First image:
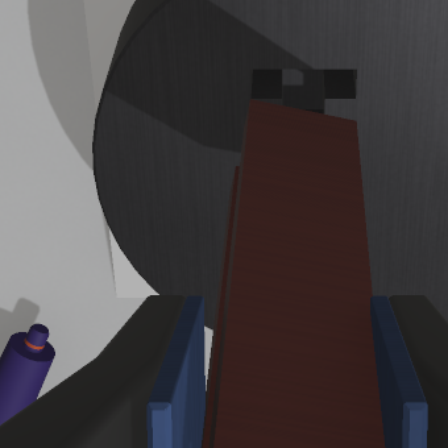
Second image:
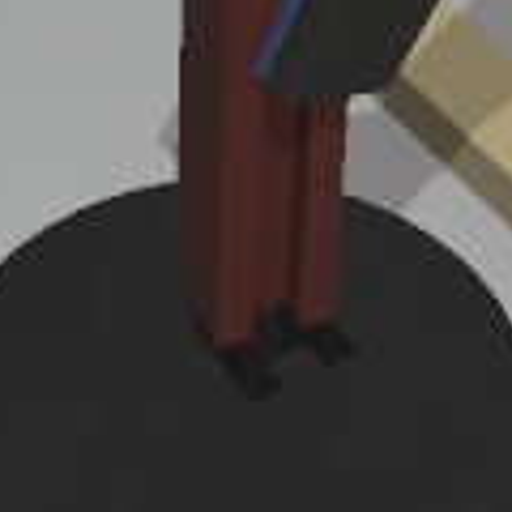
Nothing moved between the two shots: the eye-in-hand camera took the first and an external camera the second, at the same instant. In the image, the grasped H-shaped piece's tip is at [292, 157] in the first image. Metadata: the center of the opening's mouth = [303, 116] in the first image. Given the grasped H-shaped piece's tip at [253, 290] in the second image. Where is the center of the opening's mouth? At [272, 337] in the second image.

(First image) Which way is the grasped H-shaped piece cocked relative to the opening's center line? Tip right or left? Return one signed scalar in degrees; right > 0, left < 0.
+0.6
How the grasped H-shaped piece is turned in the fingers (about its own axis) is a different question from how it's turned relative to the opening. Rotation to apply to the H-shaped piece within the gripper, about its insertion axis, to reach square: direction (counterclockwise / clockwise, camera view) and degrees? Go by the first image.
counterclockwise, 12.2°
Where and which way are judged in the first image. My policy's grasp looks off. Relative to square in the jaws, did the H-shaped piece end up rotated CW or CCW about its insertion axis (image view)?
CW
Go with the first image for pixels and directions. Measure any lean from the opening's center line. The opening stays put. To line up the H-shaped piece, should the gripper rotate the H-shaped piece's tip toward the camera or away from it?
Rotate the tip 3.3° toward the camera.
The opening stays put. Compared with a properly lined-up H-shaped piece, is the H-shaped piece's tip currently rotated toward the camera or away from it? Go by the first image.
The tip is rotated 3.3° away from the camera.
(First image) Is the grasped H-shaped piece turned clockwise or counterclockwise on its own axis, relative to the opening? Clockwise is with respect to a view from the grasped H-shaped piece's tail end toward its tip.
Clockwise
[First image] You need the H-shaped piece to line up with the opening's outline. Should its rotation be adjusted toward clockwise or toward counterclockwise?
It should be adjusted toward counterclockwise.
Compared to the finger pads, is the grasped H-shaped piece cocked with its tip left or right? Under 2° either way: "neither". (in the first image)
neither
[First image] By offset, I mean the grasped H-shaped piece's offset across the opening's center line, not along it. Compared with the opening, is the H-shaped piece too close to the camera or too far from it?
Too far
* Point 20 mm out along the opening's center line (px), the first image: [304, 181]
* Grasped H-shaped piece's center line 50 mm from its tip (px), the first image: [287, 352]
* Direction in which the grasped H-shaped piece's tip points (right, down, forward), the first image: [0.01, -0.52, 0.85]
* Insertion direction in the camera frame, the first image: [0.00, -0.57, 0.82]
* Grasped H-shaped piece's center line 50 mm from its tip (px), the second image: [265, 35]
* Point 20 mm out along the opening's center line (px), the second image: [271, 247]
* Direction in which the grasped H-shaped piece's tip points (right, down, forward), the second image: [0.15, 0.66, 0.73]
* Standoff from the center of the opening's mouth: 10 mm
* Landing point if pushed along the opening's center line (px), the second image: [254, 334]
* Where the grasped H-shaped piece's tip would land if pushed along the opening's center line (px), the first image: [291, 126]
